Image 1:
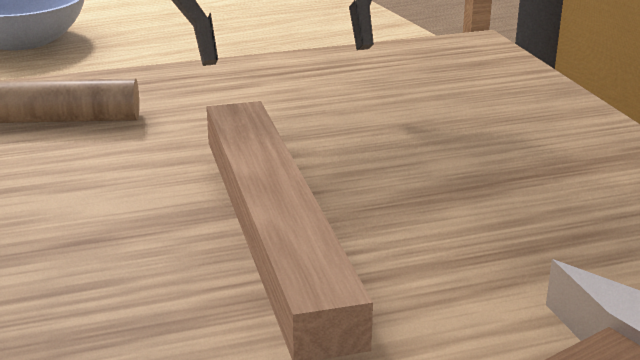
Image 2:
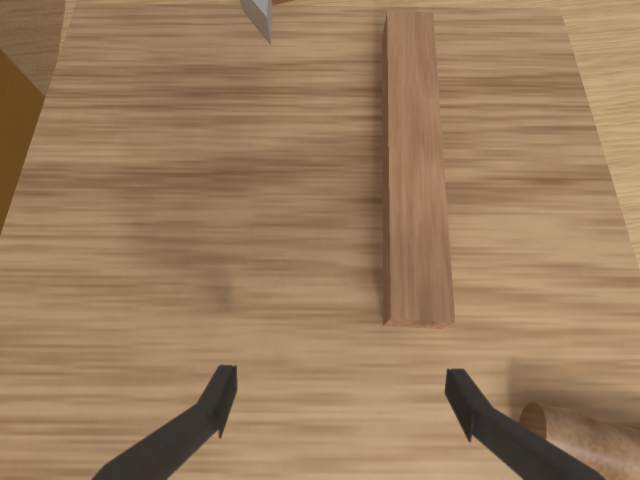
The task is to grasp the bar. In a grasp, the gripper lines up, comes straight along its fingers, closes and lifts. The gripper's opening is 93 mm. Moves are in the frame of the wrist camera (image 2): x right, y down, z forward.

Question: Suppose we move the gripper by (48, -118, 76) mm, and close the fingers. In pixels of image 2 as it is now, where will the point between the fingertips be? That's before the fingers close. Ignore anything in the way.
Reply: (410, 152)

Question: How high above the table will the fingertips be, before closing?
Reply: 13 mm

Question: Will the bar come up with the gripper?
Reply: Yes.

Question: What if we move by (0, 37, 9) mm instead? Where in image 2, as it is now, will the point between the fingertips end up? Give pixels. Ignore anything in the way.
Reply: (340, 450)
